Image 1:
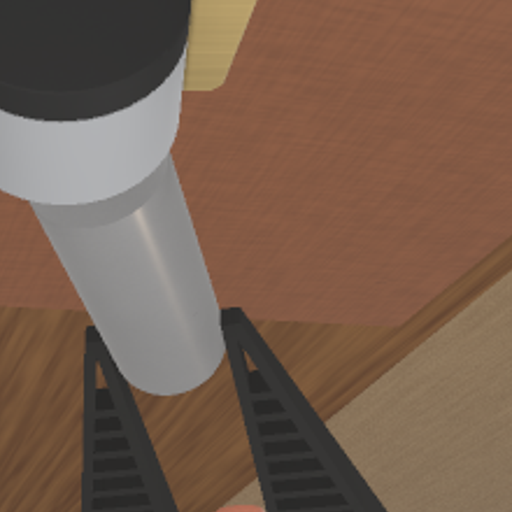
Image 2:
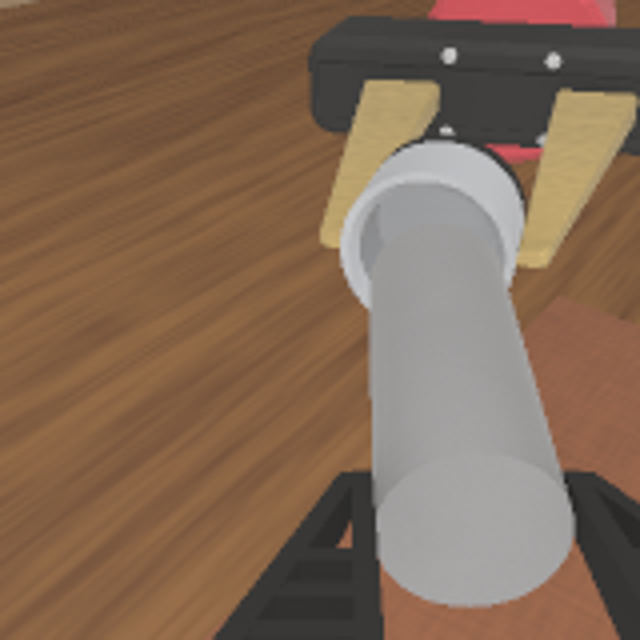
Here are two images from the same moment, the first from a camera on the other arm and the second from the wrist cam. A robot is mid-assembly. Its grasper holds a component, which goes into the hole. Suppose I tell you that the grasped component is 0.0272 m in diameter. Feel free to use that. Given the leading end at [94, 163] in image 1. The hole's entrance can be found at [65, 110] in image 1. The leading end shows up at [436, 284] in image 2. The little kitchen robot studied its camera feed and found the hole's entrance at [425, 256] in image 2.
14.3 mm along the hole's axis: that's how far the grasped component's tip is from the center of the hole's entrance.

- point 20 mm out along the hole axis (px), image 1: [67, 179]
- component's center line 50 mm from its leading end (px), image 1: [148, 293]
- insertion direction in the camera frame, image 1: [0.00, -0.47, -0.88]
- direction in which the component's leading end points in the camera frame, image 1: [-0.24, -0.44, -0.86]
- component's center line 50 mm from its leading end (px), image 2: [457, 428]
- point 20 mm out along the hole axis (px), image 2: [407, 297]
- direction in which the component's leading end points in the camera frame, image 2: [0.01, -0.48, 0.88]
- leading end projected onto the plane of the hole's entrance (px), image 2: [447, 256]
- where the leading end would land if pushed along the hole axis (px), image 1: [94, 113]
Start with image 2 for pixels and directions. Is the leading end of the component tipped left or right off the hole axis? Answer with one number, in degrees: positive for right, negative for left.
-13
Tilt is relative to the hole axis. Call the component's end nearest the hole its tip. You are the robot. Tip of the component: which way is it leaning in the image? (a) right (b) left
b
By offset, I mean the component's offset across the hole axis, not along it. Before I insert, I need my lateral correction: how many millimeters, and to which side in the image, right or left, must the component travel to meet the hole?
4.4 mm, left
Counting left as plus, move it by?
4.4 mm
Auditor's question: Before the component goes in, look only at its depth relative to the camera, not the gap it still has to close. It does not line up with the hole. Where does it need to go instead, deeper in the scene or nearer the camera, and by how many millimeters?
Deeper in the scene, 2.1 mm
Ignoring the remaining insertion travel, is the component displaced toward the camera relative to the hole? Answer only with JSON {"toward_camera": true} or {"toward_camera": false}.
{"toward_camera": true}
